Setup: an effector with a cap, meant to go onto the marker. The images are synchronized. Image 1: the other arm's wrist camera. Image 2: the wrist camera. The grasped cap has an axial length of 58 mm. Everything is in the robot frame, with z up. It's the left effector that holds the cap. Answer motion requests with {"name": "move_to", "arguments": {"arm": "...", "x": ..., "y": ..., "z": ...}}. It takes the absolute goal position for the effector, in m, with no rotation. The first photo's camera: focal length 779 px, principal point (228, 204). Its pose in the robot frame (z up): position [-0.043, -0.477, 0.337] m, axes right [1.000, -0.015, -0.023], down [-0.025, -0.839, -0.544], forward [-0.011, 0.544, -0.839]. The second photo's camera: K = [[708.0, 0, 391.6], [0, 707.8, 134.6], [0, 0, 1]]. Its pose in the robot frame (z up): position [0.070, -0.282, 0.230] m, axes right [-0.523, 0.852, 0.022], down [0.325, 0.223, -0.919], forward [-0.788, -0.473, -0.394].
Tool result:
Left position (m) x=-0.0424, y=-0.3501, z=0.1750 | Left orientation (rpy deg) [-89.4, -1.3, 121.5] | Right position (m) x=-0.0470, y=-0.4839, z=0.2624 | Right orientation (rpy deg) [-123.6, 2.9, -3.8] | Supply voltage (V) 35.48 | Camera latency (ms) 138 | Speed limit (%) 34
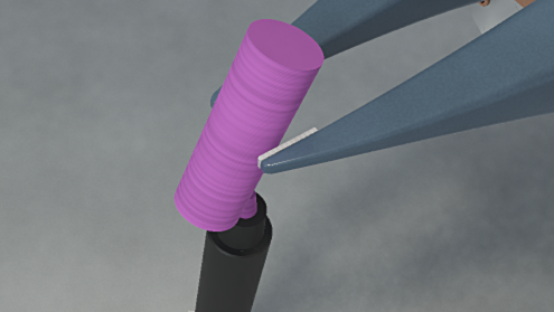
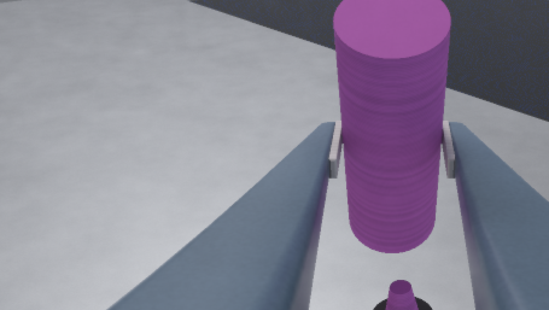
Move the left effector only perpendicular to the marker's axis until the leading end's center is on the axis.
{"name": "move_to", "arguments": {"arm": "left", "x": -0.0295, "y": -0.3405, "z": 0.1736}}
